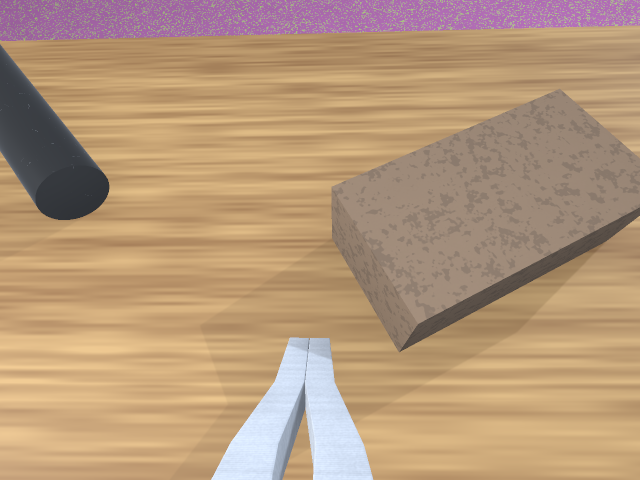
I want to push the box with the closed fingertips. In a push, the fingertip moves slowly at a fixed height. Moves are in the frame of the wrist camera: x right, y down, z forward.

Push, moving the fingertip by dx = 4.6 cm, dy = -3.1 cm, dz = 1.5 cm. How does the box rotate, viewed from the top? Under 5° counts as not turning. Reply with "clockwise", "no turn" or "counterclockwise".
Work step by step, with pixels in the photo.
The push goes from (309, 350) to (411, 273).
In the photo, it goes mostly right.
The center of mass is at (481, 216). Projected to the push's height, it's at (474, 228).
The push's line passes through the center of mass.
Pushing right, through the center of mass, slides it with almost no turn.
Answer: no turn

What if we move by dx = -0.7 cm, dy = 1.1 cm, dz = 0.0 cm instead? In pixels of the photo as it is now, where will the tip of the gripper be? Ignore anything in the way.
(294, 376)

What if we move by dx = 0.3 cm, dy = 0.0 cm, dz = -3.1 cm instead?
(317, 376)

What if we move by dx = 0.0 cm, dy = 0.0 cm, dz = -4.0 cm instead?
(306, 386)
